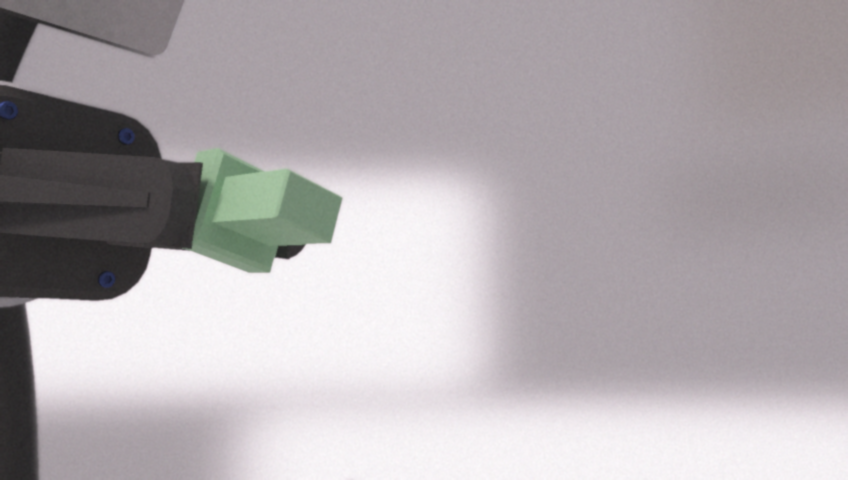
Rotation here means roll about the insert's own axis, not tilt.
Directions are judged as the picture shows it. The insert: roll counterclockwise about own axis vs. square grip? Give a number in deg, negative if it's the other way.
-13

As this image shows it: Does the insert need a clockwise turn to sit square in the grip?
No

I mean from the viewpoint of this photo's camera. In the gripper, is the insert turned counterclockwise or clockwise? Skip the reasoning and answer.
Clockwise

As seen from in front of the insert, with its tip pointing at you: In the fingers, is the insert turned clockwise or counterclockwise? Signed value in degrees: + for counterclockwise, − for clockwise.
-13
